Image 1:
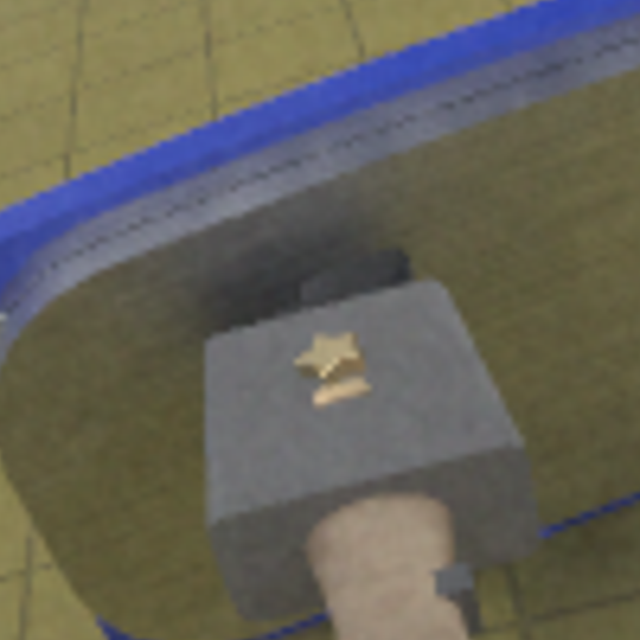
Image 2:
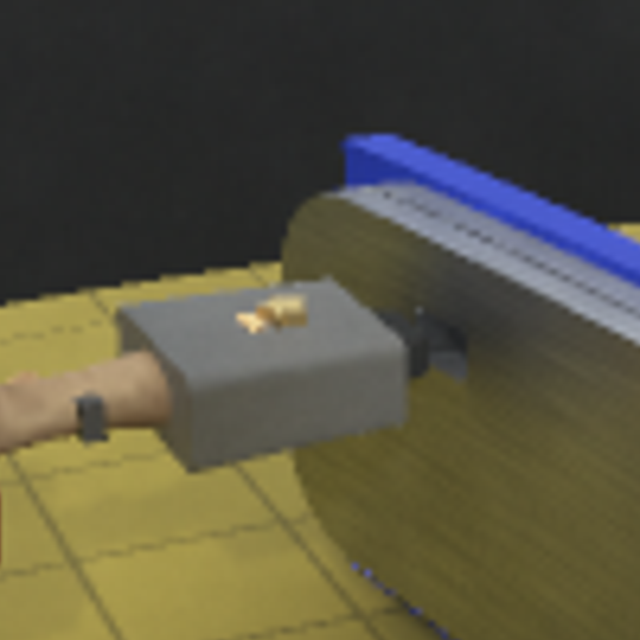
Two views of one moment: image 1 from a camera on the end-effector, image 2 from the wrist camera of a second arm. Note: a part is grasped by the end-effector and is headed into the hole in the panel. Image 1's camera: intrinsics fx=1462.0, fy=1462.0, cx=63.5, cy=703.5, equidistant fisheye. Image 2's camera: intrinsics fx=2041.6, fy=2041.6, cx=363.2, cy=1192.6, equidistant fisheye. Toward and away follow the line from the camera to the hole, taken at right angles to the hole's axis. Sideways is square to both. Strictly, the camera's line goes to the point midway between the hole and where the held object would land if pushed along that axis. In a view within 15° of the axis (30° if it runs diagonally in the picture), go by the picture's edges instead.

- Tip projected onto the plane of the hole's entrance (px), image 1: (321, 312)
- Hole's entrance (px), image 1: (359, 290)
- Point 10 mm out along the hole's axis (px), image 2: (371, 358)
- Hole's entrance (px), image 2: (440, 344)
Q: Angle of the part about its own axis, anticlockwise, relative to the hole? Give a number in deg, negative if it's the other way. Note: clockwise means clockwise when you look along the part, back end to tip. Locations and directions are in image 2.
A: -3
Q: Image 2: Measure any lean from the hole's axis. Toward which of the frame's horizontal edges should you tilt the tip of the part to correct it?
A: Toward the top edge
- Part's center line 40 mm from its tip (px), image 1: (389, 584)
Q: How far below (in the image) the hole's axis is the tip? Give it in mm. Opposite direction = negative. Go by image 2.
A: -1.0
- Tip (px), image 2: (410, 342)
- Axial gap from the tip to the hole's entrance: 1.6 mm
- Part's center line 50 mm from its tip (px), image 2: (27, 413)
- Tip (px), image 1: (324, 320)
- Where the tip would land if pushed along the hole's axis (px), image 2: (421, 340)
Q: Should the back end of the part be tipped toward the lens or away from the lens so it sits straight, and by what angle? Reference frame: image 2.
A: Toward the lens, 6°
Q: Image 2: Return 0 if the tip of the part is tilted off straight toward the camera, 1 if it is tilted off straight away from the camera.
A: 0
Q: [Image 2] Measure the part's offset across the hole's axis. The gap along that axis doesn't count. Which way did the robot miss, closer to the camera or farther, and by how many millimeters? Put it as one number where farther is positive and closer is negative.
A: +4.5 mm
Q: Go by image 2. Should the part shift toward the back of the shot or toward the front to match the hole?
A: Toward the front
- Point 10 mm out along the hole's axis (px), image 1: (386, 338)
